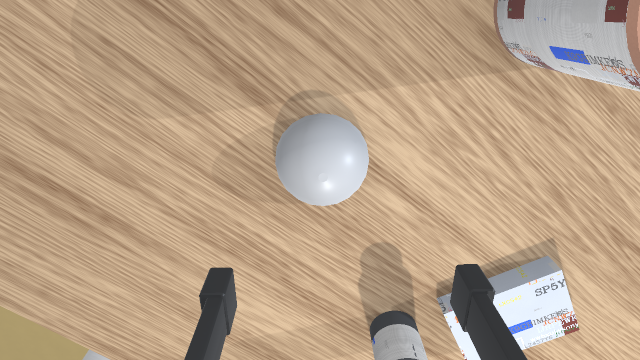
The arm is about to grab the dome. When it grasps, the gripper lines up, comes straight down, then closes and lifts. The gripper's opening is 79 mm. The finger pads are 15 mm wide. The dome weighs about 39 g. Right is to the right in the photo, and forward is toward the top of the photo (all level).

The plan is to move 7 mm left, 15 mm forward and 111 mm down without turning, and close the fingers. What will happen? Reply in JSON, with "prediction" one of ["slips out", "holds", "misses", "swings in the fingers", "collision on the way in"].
{"prediction": "slips out"}
